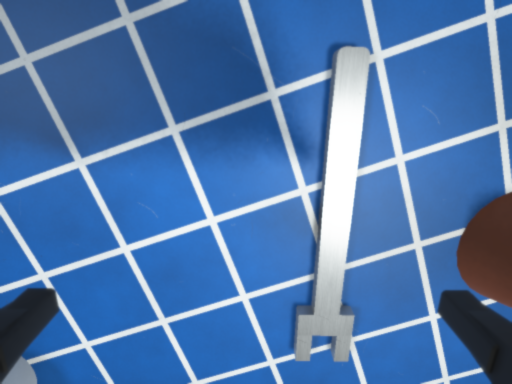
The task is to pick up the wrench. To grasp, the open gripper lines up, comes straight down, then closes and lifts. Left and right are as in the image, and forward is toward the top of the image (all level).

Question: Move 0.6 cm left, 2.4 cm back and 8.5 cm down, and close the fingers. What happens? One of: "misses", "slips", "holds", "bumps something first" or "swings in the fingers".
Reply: bumps something first
